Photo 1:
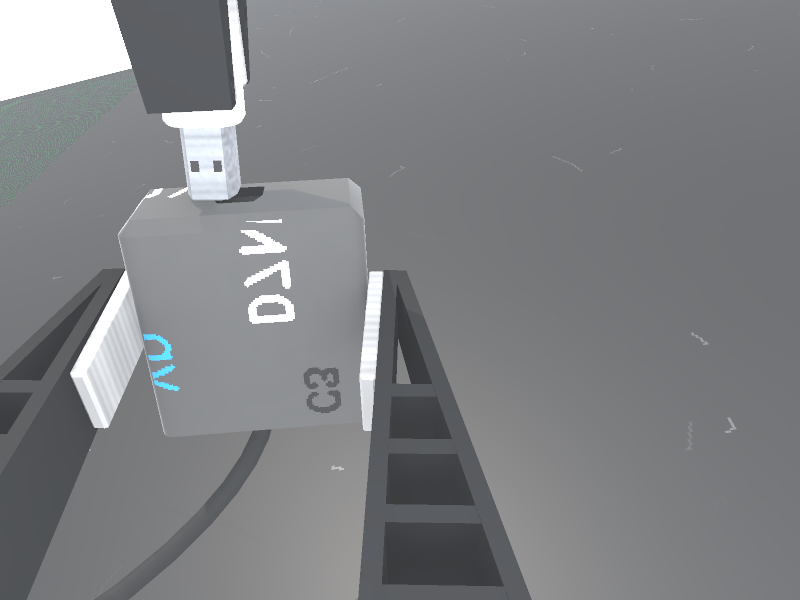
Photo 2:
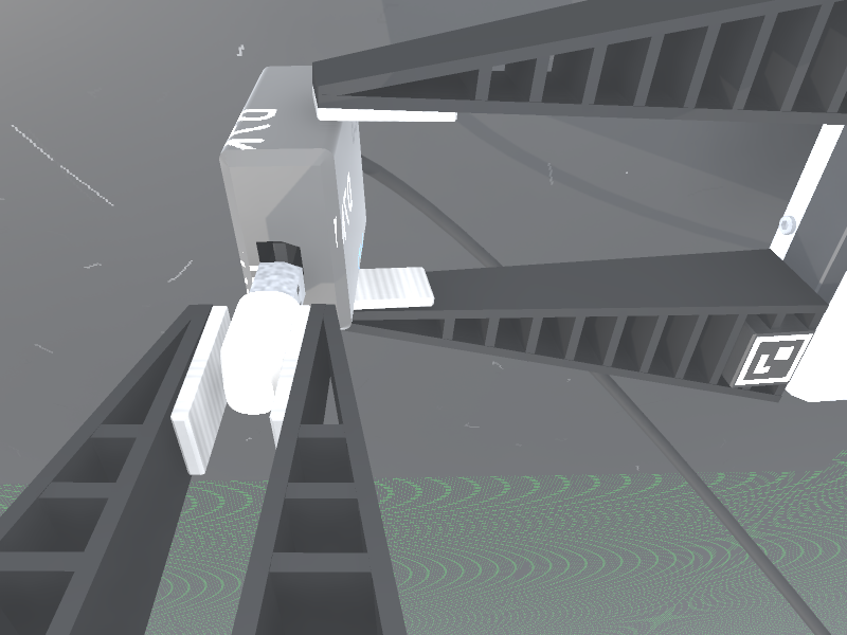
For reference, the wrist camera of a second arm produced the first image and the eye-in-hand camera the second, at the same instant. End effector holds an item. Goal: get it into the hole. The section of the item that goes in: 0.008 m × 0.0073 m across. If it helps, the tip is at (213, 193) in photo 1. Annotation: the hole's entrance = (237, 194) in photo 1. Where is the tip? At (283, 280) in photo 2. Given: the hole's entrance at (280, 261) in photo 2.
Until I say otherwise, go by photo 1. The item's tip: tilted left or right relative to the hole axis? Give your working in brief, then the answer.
Tip at (213, 193)
10 mm back along its center line: (206, 133)
If it were straight, that would be at (204, 133)
The difference has a component of 2.7 px right
At about 6.5 px/mm, that's 2.7 / 6.5 = 0.4 mm
Its back end leans asin(0.4 / 10) = 2° that way, so its tip points left
Final answer: left
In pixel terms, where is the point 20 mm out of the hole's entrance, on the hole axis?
(219, 69)
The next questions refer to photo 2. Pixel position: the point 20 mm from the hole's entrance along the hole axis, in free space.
(259, 333)
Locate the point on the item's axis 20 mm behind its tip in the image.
(262, 349)
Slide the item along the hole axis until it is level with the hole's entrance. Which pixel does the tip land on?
(284, 278)
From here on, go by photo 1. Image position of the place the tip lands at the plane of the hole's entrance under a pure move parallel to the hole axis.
(214, 196)
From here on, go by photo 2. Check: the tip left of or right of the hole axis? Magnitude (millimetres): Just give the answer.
right, 1.4 mm
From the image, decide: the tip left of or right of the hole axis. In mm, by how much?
right, 1.4 mm
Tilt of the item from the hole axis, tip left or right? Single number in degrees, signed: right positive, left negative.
1
